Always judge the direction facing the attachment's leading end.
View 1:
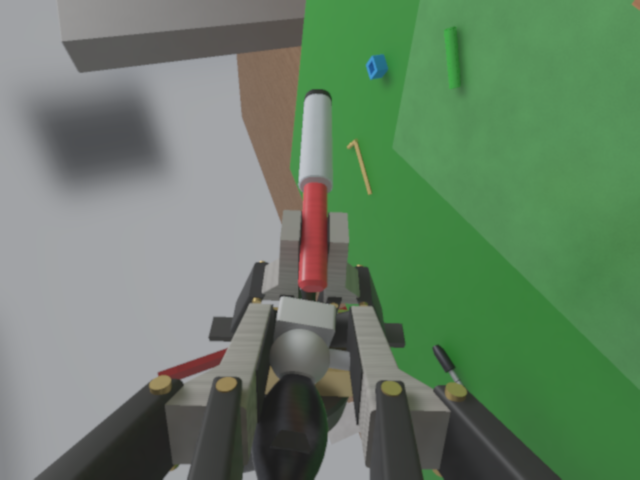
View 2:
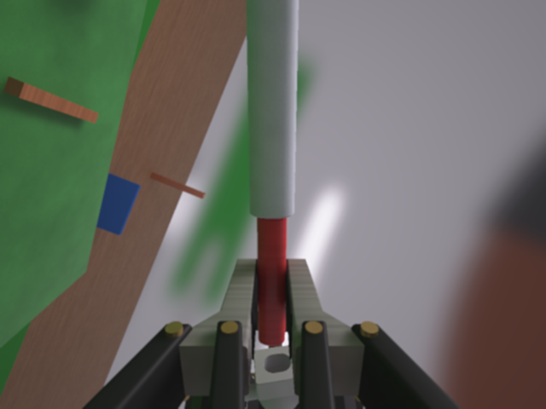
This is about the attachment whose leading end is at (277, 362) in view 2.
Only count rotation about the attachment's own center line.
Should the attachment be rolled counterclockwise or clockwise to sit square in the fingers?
Clockwise
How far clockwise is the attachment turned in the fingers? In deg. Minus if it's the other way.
-8
